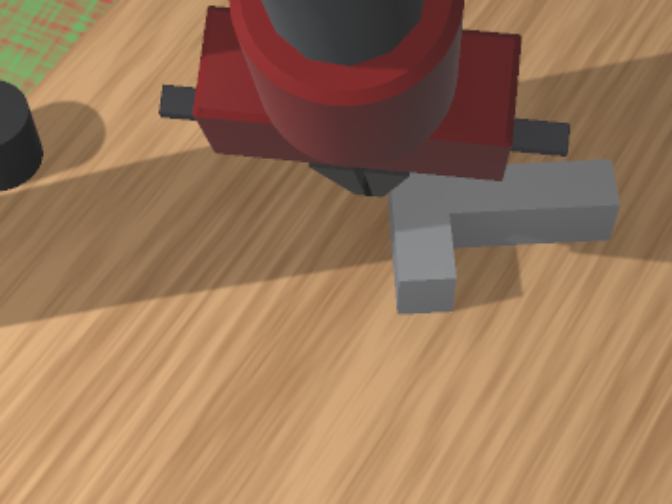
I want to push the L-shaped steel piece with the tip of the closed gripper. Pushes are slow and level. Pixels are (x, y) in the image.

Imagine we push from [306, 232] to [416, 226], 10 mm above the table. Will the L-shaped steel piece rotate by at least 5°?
No
